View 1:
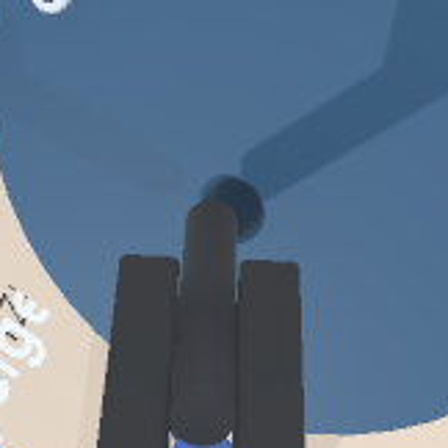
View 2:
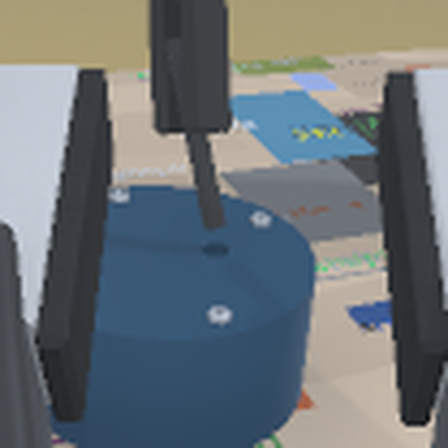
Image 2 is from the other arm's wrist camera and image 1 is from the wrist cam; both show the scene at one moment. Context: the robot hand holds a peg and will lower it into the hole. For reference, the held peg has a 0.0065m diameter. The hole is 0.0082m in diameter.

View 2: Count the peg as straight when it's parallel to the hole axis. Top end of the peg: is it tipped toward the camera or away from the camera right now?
away
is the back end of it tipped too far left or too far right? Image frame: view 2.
left
